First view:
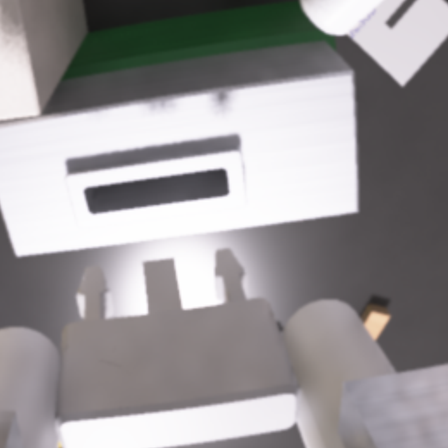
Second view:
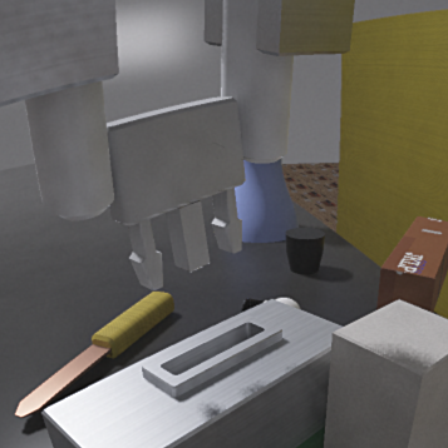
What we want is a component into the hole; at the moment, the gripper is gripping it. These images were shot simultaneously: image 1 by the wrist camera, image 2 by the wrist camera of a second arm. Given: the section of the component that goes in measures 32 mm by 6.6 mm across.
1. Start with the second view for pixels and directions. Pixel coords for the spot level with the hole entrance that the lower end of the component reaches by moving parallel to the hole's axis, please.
(199, 339)
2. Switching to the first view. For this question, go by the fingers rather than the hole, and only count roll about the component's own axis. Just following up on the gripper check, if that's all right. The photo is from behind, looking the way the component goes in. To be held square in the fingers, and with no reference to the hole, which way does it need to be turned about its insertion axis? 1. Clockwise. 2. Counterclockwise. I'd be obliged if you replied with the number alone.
1
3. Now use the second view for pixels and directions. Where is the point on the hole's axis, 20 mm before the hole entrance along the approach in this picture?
(210, 278)
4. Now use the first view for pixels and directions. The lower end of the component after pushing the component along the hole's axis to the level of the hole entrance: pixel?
(162, 216)
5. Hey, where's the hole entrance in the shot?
(156, 191)
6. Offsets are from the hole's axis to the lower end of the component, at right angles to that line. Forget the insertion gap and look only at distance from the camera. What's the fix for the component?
Move it toward the camera.
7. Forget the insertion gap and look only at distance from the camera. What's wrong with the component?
Too far from the camera.
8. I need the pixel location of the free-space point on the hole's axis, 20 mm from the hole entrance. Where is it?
(153, 239)
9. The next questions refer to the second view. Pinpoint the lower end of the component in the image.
(192, 265)
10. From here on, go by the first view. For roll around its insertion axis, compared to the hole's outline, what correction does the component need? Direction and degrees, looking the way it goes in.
Counterclockwise 3°
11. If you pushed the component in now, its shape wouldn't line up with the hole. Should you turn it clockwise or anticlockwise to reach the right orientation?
Turn it anticlockwise.
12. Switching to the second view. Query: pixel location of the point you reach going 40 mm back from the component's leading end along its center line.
(168, 113)
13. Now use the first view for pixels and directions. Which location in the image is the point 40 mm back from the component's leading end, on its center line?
(179, 422)
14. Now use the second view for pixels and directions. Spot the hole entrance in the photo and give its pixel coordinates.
(215, 346)
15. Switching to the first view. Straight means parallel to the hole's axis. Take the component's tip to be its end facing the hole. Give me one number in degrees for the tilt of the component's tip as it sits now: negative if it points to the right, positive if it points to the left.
+6°
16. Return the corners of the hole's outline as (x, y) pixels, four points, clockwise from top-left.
(81, 187), (227, 166), (231, 196), (88, 215)
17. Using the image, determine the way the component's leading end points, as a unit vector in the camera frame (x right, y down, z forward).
[0.00, -0.47, 0.88]
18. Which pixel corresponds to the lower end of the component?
(160, 271)
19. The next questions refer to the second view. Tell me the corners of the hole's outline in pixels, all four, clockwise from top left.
(158, 365), (248, 321), (266, 329), (175, 376)
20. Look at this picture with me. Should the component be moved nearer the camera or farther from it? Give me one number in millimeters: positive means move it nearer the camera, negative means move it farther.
+4.9 mm
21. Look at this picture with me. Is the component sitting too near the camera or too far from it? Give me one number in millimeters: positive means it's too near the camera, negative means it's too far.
-4.9 mm
